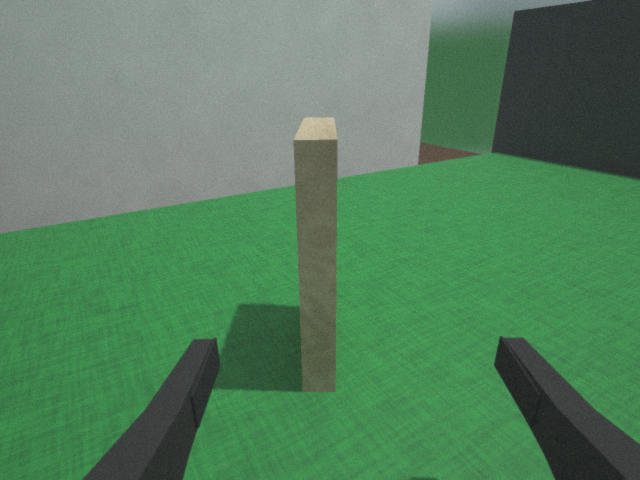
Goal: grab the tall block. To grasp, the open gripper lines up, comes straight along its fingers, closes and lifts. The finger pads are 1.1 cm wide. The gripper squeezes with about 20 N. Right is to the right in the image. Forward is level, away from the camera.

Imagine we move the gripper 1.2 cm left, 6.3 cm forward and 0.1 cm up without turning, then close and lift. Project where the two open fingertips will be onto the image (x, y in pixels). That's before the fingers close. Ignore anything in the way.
(224, 259) and (411, 257)

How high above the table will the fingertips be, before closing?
5.9 cm

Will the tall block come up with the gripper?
Yes

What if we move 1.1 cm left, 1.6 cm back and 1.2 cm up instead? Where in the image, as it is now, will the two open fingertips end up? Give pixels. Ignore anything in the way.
(156, 355) and (488, 354)

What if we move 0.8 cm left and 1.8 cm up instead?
(185, 303) and (480, 302)

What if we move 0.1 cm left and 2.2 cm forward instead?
(231, 311) and (468, 310)

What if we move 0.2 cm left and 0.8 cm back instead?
(207, 369) and (502, 368)

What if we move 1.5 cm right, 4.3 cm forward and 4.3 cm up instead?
(273, 180) and (507, 178)

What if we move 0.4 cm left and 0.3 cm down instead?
(208, 360) and (482, 359)

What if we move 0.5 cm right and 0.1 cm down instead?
(235, 355) and (512, 354)

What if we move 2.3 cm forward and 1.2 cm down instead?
(236, 337) and (465, 336)
